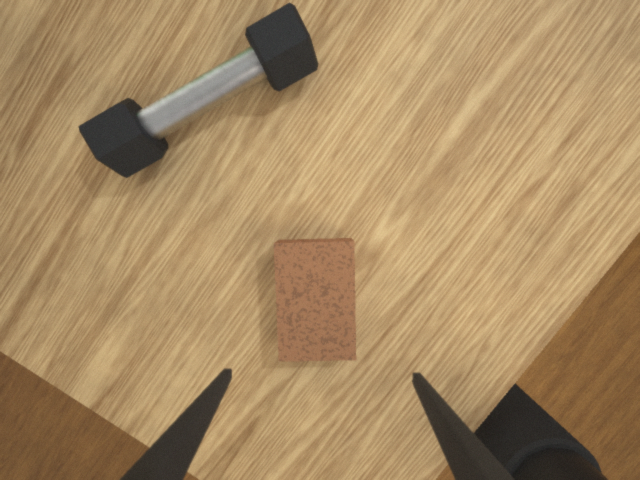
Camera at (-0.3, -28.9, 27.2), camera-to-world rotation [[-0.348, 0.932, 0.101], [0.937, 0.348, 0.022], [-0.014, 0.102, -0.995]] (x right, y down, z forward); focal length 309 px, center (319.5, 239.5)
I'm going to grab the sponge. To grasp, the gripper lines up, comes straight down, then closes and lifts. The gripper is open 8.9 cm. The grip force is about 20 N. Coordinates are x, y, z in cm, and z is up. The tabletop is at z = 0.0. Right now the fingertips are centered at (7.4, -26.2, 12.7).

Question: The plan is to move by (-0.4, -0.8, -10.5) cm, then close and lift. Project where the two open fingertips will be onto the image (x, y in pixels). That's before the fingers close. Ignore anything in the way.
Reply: (261, 298) and (368, 300)

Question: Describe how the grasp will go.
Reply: It's held firmly, and lifts cleanly.
